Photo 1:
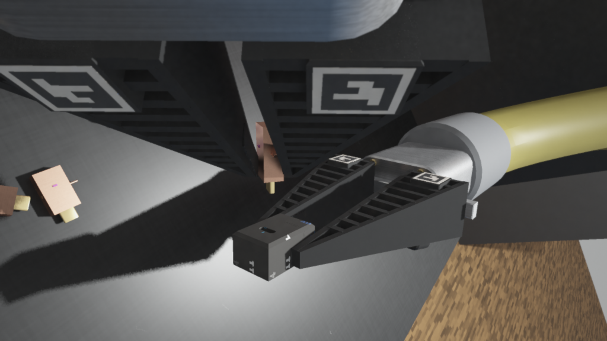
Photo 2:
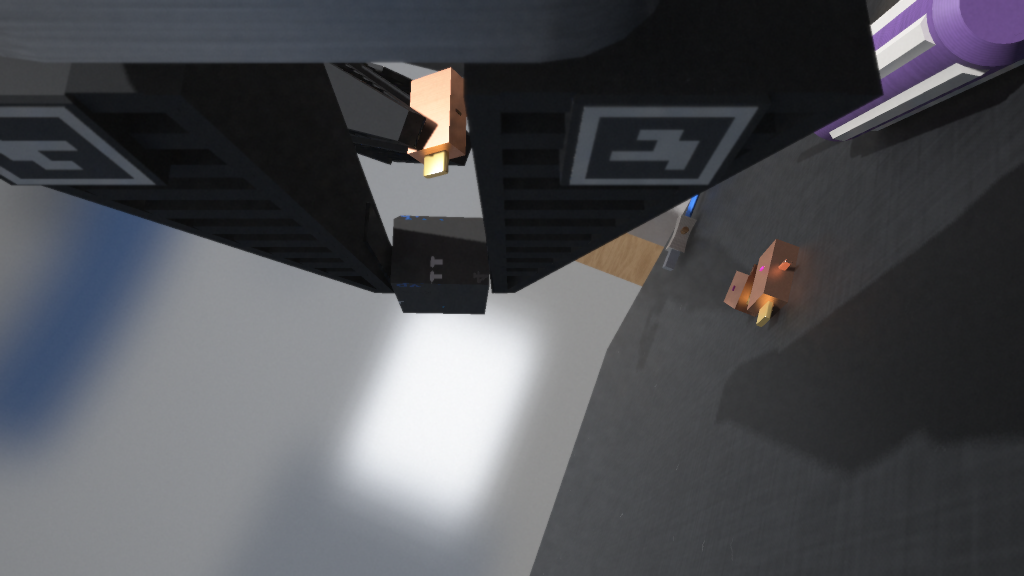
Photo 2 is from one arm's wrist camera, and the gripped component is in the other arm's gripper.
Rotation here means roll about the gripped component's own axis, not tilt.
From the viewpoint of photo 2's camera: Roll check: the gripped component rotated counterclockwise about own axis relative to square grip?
No
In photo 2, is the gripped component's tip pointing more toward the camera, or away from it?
Toward
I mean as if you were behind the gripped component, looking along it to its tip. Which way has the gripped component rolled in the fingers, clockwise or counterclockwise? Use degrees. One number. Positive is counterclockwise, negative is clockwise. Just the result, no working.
+20
